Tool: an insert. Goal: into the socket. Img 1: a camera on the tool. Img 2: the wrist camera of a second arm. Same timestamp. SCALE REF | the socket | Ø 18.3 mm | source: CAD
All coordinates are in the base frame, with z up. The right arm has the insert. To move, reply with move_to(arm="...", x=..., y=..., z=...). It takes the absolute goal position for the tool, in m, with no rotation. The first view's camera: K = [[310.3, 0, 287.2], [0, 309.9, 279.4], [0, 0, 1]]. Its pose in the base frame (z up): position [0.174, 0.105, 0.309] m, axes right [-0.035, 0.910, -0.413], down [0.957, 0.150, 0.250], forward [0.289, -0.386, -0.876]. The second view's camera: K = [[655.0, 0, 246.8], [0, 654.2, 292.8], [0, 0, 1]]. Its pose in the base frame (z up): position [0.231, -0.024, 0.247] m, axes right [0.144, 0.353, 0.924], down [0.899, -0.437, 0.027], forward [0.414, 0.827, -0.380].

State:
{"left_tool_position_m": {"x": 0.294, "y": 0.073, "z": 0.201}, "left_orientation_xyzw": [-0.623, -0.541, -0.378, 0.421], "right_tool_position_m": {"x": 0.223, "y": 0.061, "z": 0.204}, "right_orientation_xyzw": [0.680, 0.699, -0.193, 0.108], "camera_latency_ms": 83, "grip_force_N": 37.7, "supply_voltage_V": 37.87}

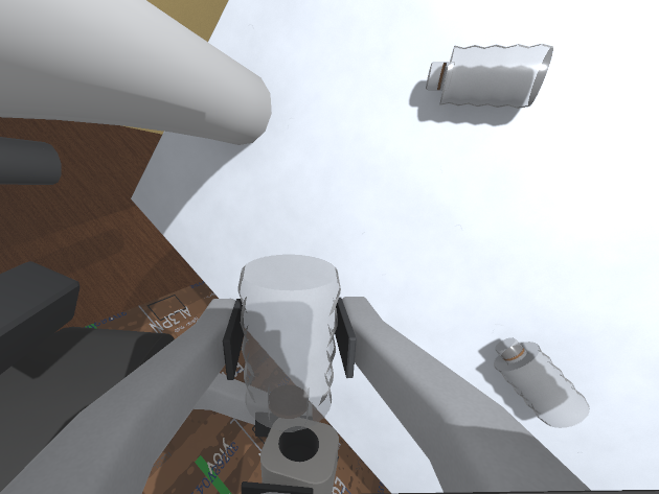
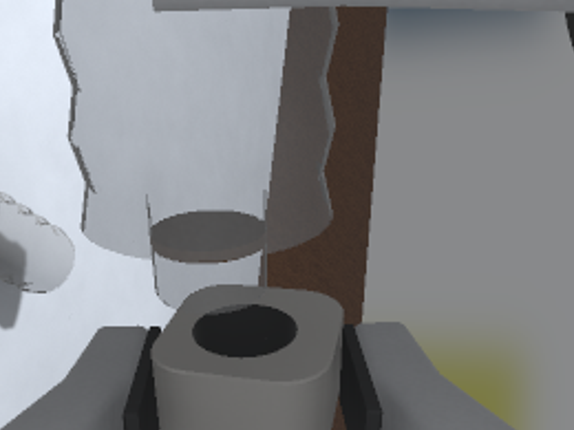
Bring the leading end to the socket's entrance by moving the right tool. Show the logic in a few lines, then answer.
Now at {"x": 0.223, "y": 0.061, "z": 0.204}
Move by {"x": 0.011, "y": 0.006, "z": 0.002}
x: 0.223 + 0.011 = 0.234
y: 0.061 + 0.006 = 0.067
z: 0.204 + 0.002 = 0.206
So: move_to(arm="right", x=0.234, y=0.067, z=0.206)
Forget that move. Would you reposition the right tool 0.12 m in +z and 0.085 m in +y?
move_to(arm="right", x=0.223, y=0.146, z=0.324)
